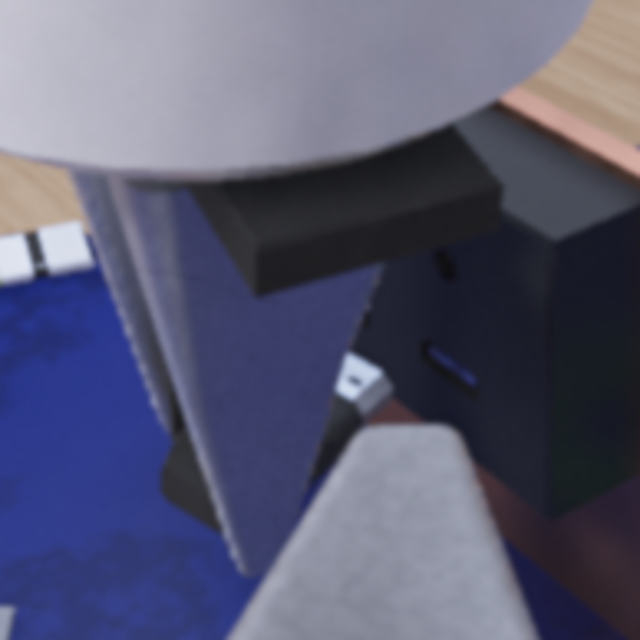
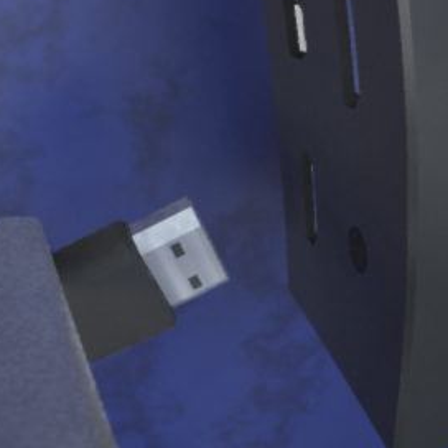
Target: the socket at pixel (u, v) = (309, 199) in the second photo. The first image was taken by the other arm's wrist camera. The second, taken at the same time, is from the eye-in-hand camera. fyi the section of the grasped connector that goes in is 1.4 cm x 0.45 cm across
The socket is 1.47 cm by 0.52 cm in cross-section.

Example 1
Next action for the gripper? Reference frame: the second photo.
Tilt the grasped connector's tail end 16° toward the top of the picture and 9° to the near side, pivoting on its tip. Roll it 11° counterclockwise, as seen from its tail end. Move the grasped connector 3.3 mm toward the top of the picture and 7.0 mm to the far side. Then guide it straight in.
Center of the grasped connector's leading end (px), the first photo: [354, 367]
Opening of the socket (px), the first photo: [448, 368]
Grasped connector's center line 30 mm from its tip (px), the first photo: [217, 483]
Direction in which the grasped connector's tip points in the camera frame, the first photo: [0.55, -0.51, 0.66]
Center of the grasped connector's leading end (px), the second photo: [211, 242]
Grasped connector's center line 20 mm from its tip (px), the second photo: [79, 306]
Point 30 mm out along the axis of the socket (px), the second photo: [110, 236]
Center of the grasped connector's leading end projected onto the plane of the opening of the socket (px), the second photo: [328, 219]
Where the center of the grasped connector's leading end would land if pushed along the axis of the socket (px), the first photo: [447, 326]
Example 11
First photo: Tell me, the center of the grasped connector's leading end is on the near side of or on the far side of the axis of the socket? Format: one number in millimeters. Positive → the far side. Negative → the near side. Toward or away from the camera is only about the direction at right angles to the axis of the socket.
-5.0
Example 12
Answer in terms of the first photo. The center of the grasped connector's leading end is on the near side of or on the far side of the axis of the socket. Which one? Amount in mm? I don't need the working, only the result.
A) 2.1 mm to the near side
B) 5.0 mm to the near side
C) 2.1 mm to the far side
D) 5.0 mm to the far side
B
